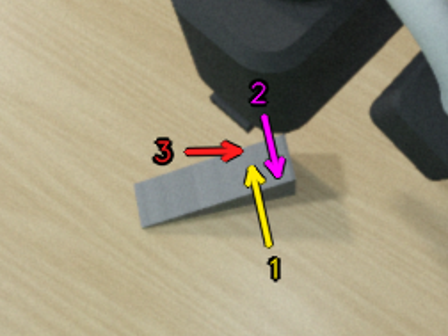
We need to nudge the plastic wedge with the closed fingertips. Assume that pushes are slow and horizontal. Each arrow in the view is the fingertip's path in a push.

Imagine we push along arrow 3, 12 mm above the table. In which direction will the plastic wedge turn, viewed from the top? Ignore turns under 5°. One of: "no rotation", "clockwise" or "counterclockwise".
no rotation
